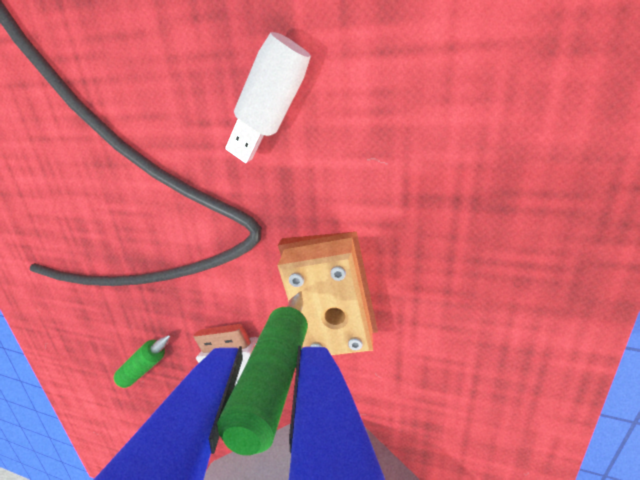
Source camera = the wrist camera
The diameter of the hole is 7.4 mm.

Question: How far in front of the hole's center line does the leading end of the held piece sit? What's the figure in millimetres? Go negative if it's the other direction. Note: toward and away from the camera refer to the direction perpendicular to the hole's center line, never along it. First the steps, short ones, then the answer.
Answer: Leading end at (300, 291), hole at (334, 318)
Gap along the axis ≈ 1.2 mm
Pushed straight in, it lands at (301, 289)
Its miss has a component of 21.7 px toward the viewer
Scale that way ≈ 2.45 px/mm
Offset = 21.7 / 2.45 = 8.9 mm
=> 8.9
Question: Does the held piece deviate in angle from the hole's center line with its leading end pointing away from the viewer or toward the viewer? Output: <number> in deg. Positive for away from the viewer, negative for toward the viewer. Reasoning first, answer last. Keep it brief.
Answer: Leading end at (300, 291)
50 mm back along its center line: (253, 410)
If it were straight, that would be at (267, 416)
The difference has a component of 2.5 px toward the viewer
At about 3.32 px/mm, that's 2.5 / 3.32 = 0.8 mm
Its rear end leans asin(0.8 / 50) = 1° that way, so its leading end points away from the viewer
=> 1
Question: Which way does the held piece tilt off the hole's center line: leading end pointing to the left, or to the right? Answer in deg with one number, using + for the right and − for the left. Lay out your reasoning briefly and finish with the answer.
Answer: Leading end at (300, 291)
50 mm back along its center line: (253, 410)
If it were straight, that would be at (267, 416)
The difference has a component of 14.0 px to the left
At about 4.67 px/mm, that's 14.0 / 4.67 = 3.0 mm
Its rear end leans asin(3.0 / 50) = 3° that way, so its leading end points to the right
=> 3
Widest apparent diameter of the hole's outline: 21 px
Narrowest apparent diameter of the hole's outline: 17 px
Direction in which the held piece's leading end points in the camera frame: [0.15, -0.38, 0.91]
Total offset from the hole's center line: 15.7 mm
